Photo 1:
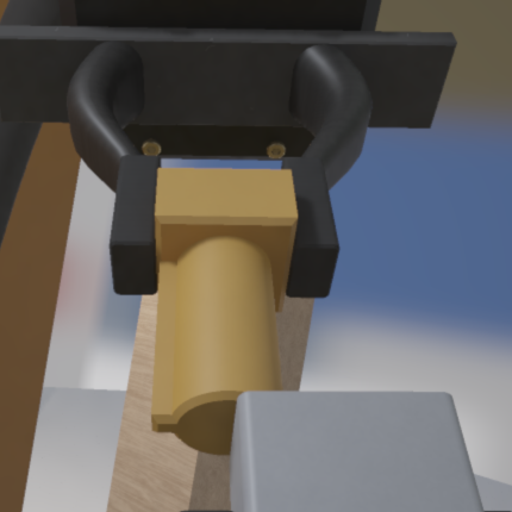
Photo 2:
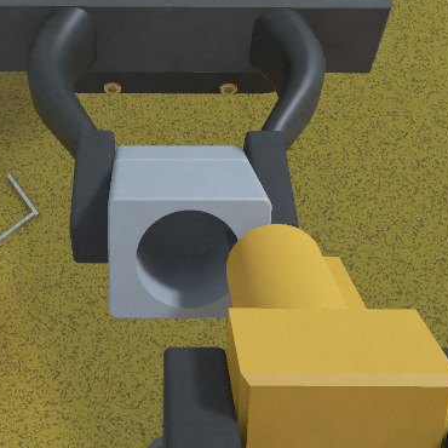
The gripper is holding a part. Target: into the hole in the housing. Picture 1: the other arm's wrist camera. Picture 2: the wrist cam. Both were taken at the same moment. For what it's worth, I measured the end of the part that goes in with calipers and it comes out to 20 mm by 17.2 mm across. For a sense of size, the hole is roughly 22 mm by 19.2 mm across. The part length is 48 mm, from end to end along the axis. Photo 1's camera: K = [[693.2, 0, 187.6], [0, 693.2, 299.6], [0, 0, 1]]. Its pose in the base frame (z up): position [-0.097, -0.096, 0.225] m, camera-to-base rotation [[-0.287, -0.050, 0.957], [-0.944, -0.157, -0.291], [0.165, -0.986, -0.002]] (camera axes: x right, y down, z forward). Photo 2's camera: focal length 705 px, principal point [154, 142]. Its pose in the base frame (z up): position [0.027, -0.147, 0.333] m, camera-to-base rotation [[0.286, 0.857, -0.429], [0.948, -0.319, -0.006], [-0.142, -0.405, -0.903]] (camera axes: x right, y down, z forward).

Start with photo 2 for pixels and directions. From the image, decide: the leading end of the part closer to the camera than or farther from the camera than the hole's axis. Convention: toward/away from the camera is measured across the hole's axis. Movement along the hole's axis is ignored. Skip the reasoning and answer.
Farther
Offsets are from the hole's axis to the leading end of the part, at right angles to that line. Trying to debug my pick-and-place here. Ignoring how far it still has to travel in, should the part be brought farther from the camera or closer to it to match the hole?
Closer
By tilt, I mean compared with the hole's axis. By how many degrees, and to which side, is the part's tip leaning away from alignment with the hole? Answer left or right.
2 degrees, right
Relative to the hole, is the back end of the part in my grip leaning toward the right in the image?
No
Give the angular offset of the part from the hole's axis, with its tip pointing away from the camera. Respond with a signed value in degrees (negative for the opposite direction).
-3
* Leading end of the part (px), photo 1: [227, 429]
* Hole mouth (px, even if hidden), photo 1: [331, 431]
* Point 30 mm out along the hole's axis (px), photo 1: [309, 276]
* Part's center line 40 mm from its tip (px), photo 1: [222, 244]
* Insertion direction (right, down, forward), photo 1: [0.00, 0.78, -0.62]
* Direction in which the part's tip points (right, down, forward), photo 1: [-0.01, 0.74, -0.67]
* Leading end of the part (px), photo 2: [273, 265]
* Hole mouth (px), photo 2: [188, 260]
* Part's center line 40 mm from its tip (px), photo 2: [324, 417]
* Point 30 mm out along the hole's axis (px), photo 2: [203, 349]
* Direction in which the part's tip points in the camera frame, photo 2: [0.00, -0.32, 0.95]
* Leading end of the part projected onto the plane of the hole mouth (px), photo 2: [272, 263]
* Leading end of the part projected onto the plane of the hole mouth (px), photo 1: [228, 433]
